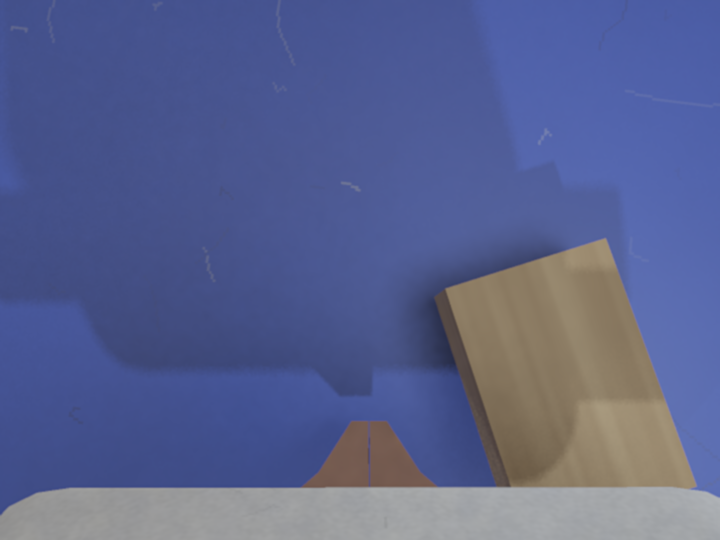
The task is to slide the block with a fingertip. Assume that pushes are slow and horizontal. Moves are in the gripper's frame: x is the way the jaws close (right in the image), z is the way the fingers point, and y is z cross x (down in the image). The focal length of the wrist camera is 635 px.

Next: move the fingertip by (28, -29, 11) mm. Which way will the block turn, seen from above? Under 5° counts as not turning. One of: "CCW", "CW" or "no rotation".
CW

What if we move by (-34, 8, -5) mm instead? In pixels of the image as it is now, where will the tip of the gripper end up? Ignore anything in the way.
(189, 493)
